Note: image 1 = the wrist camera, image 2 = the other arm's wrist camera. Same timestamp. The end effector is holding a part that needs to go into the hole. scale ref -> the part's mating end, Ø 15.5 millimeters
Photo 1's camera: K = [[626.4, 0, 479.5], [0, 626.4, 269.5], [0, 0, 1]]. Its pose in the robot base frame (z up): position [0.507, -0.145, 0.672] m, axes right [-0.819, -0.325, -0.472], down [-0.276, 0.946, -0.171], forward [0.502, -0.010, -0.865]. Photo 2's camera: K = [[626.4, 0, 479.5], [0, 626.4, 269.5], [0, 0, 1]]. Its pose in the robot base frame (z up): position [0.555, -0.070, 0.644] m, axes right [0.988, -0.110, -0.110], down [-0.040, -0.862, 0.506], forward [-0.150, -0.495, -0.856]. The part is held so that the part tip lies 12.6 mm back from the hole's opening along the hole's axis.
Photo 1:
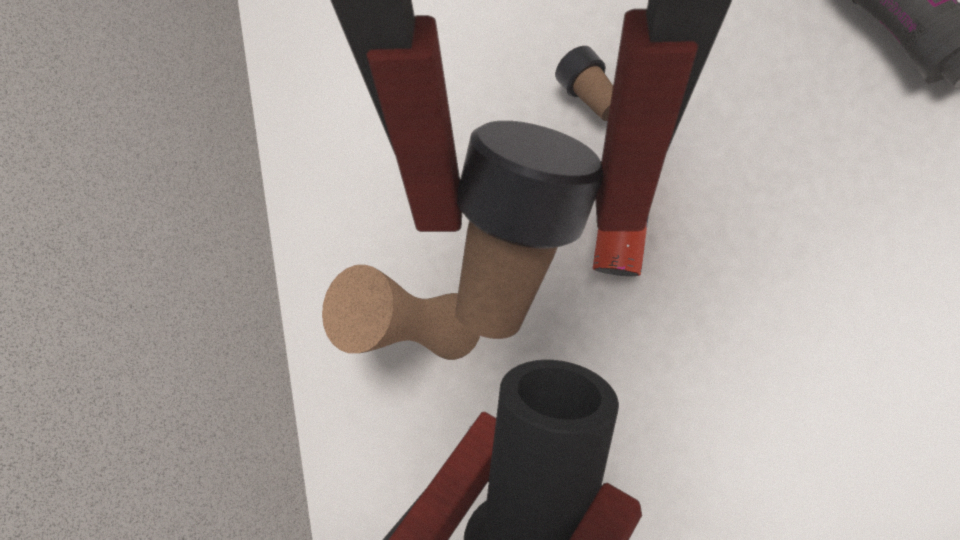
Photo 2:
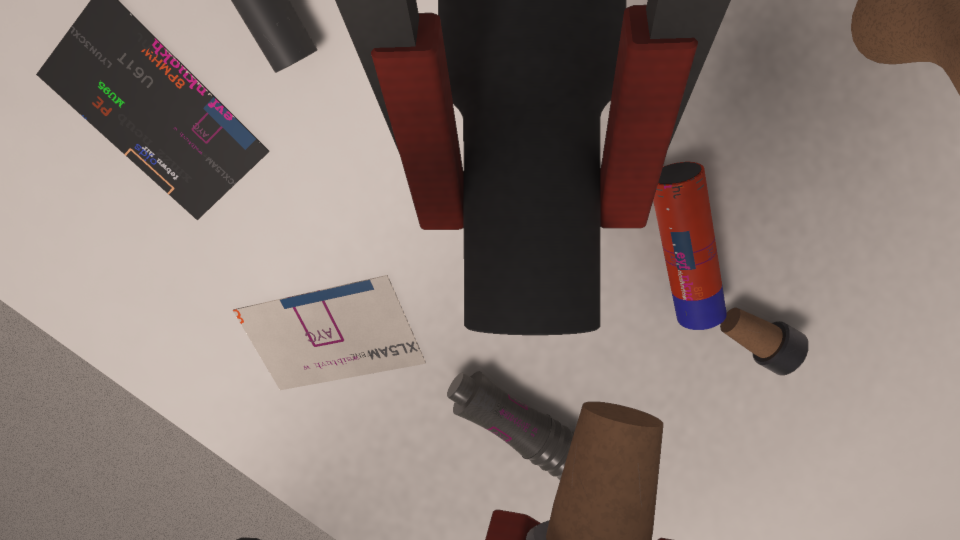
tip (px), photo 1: [488, 316]
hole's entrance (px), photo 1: [559, 392]
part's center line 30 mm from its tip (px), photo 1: [532, 169]
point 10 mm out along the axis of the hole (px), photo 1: [566, 347]
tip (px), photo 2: [622, 413]
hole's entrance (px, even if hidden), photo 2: [531, 327]
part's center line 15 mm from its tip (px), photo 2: [604, 507]
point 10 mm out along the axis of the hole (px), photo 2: [531, 387]
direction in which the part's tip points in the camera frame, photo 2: [0.18, -0.98, -0.03]
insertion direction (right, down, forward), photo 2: [0.00, -1.00, -0.02]
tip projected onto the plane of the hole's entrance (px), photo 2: [622, 331]
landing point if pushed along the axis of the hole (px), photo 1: [482, 373]

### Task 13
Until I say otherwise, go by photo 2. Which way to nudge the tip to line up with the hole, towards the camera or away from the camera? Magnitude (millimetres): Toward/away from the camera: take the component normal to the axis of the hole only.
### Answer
away, 4.7 mm

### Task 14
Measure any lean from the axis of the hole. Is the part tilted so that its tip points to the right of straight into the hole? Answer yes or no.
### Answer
yes

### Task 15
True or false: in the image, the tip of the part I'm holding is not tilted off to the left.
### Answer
True

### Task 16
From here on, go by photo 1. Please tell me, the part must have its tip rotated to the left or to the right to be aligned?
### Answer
To the right.

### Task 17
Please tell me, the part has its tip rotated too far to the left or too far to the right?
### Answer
Too far to the left.
